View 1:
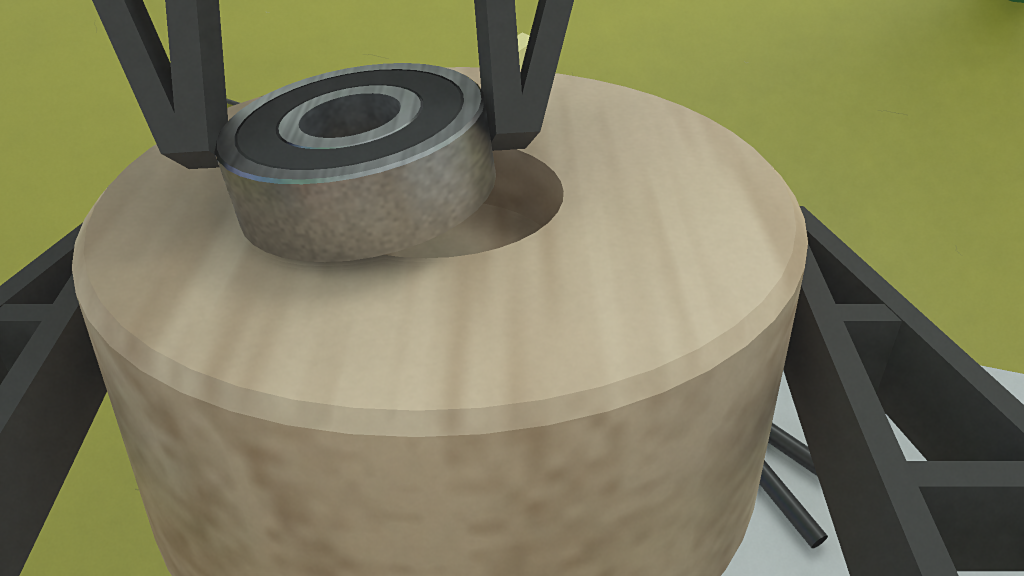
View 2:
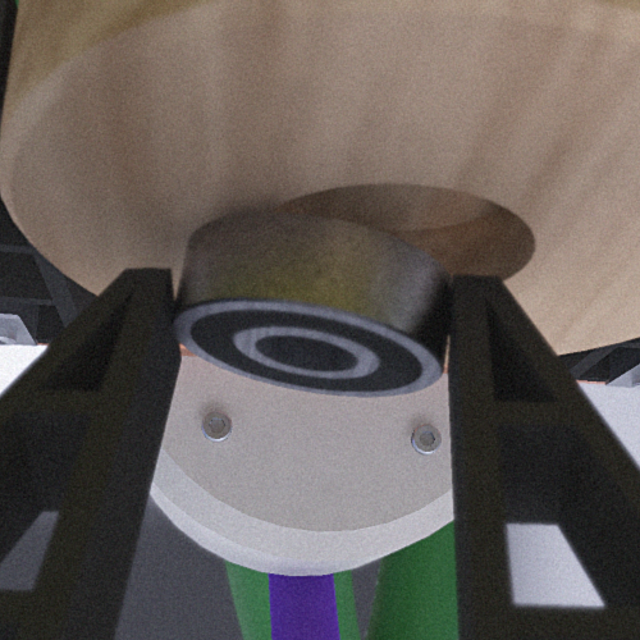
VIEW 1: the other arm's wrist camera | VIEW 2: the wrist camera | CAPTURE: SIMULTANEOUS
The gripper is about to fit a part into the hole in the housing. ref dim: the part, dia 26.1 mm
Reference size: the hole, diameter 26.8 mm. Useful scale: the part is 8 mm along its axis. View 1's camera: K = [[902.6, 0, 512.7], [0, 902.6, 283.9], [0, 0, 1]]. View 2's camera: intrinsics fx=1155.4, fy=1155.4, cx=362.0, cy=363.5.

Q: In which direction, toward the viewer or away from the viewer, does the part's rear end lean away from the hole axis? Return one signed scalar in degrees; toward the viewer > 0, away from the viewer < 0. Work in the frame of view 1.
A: 0.5
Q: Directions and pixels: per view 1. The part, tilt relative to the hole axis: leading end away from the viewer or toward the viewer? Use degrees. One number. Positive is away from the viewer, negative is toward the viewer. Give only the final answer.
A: 0.5
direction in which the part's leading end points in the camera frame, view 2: [0.15, -0.94, 0.31]
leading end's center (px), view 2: [321, 273]
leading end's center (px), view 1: [368, 189]
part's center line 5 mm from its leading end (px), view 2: [312, 322]
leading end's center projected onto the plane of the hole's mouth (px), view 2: [321, 256]
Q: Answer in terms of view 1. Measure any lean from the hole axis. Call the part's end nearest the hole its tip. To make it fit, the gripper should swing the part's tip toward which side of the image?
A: Left
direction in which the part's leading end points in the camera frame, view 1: [0.12, 0.81, 0.57]
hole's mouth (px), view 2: [393, 249]
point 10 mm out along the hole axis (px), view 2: [391, 348]
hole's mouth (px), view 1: [436, 191]
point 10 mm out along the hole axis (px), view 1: [431, 101]
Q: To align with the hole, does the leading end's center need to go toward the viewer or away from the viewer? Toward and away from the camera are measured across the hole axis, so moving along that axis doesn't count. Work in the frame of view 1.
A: away
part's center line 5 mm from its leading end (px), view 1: [357, 145]
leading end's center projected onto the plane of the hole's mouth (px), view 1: [369, 205]
